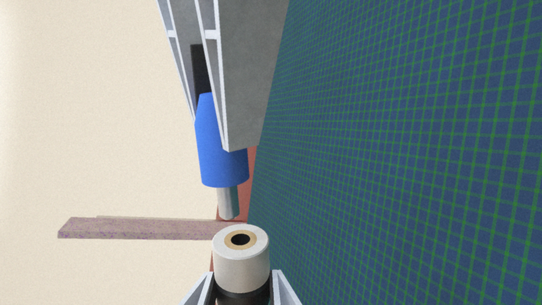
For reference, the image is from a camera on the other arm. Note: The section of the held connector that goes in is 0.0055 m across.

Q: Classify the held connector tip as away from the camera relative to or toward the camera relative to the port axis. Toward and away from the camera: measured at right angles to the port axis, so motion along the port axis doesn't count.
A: Toward

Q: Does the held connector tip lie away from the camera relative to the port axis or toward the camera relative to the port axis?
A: Toward

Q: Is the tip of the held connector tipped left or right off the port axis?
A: Right

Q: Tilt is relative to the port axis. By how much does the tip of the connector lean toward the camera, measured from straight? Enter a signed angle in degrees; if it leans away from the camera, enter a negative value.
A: 4.6°

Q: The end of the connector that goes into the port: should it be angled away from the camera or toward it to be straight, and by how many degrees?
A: Away from the camera, 4.6°

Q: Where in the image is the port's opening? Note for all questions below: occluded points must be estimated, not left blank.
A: (240, 239)

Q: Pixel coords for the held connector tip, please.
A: (229, 216)

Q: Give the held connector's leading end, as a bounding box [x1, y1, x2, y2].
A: [222, 213, 236, 220]

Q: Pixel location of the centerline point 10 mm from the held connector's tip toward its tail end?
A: (226, 181)

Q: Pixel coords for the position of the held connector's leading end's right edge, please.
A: (236, 215)

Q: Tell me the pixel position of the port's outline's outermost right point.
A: (250, 238)

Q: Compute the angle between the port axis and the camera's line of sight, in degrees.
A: 54.0

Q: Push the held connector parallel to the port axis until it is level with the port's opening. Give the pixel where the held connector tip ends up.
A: (231, 249)

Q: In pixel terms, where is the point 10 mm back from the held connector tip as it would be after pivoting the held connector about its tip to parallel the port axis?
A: (227, 183)

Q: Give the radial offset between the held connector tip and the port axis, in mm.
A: 5
